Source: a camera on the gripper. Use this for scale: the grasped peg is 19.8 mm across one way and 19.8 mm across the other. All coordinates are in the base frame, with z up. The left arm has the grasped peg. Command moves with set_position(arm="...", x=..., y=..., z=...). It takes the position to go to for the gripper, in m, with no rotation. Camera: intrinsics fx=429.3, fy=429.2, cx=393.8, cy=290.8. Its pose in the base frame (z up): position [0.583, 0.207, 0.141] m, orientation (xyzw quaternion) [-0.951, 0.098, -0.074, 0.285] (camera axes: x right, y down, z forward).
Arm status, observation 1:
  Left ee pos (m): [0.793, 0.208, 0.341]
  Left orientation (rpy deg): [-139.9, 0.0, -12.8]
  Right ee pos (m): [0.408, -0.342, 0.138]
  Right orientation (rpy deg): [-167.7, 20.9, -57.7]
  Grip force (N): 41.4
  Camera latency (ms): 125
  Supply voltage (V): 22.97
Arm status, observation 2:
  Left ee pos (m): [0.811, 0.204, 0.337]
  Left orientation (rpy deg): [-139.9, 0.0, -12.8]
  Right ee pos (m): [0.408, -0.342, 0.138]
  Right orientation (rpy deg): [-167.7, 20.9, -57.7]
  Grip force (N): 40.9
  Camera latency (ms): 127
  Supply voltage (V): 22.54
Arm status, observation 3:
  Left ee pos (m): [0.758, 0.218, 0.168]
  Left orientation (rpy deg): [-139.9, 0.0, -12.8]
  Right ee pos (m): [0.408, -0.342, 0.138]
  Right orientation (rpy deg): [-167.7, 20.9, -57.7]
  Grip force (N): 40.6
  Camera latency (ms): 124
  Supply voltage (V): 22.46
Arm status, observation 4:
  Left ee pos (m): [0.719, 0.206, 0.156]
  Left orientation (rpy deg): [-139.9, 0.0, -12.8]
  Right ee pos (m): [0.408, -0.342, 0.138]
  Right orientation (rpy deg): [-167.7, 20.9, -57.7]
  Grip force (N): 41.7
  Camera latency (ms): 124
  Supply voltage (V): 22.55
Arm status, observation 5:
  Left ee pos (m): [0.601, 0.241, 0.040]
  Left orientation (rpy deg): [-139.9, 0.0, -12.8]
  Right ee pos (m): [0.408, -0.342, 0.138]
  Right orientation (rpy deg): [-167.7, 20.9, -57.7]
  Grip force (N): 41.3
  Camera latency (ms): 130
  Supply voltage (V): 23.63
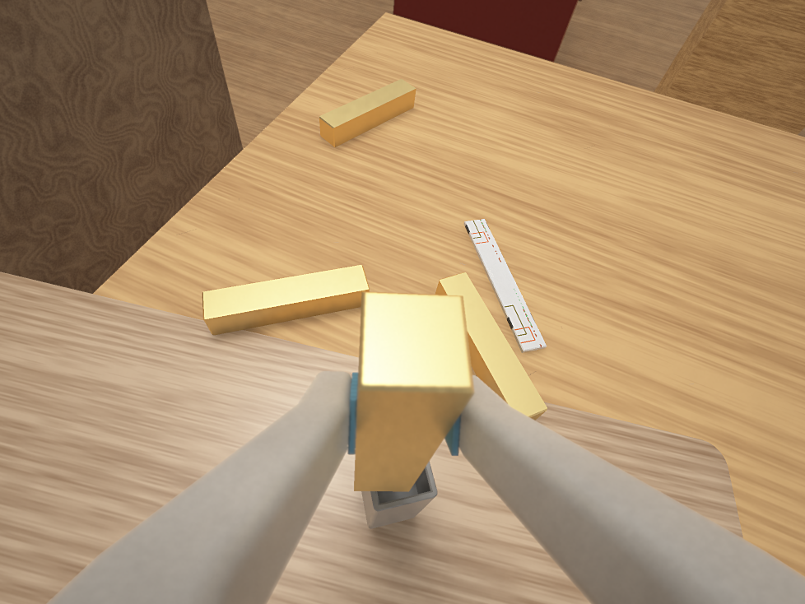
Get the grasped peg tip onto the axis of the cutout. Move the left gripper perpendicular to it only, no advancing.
set_position(arm="left", x=0.608, y=0.239, z=0.040)
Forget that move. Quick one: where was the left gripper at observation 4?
[0.719, 0.206, 0.156]
